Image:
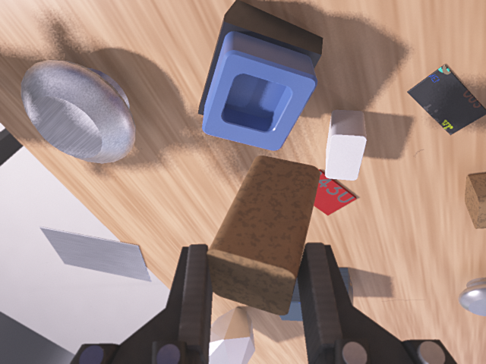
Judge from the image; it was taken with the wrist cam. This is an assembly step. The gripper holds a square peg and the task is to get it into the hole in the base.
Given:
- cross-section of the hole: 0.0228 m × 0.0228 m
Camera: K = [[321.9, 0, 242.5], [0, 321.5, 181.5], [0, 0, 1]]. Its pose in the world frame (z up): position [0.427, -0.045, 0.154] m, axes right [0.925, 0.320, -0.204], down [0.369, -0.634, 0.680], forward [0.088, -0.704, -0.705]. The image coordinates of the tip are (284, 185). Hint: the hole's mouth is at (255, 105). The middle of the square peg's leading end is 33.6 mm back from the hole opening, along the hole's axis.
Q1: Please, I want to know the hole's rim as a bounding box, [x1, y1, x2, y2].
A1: [220, 71, 294, 134]
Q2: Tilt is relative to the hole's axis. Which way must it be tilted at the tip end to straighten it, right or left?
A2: left
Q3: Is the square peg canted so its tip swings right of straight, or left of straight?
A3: Right
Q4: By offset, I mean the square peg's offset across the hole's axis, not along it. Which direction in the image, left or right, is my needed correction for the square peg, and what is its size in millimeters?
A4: Left, 8 mm
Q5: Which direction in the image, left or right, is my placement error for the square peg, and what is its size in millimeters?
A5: Right, 8 mm
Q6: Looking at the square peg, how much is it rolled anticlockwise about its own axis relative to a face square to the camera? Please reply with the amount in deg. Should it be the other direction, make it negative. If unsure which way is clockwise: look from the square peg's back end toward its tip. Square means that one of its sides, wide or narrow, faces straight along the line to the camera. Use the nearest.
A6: 9
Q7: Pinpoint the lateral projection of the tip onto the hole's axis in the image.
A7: (259, 166)
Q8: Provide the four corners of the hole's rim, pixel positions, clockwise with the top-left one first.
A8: (237, 71), (294, 89), (271, 134), (220, 120)
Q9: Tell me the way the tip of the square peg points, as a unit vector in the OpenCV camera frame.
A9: [0.32, -0.63, 0.71]
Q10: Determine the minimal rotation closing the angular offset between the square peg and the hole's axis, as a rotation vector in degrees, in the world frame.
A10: [0, 20, 0]
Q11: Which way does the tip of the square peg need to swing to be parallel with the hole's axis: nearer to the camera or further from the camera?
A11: nearer
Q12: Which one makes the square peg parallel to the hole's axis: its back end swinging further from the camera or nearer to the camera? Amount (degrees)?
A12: further, 9°
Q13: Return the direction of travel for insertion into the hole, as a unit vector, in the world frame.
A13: [-0.22, 0.00, -0.97]
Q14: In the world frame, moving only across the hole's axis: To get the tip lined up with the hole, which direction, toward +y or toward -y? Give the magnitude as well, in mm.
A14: +y, 6 mm
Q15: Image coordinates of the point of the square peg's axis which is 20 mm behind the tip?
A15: (269, 228)
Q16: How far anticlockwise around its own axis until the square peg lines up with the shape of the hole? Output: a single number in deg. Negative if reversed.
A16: -19
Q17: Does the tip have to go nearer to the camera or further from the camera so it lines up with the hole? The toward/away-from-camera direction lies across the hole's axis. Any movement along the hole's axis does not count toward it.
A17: nearer
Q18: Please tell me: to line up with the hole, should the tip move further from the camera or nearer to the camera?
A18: nearer
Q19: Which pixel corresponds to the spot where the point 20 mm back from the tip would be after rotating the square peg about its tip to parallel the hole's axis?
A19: (290, 235)
